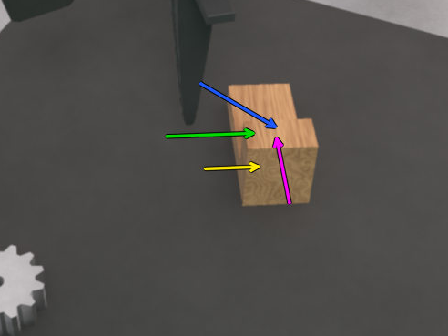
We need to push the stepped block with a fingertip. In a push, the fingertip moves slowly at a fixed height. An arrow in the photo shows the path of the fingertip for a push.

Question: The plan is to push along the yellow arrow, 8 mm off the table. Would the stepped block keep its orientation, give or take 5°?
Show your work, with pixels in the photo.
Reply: The push goes from [205, 168] to [258, 166].
In the photo, it goes mostly right.
The center of mass is at [270, 145]. Projected to the push's height, it's at [269, 155].
The push's line passes below the center of mass.
Pushing right, below the center of mass, turns it counterclockwise.
Answer: No.
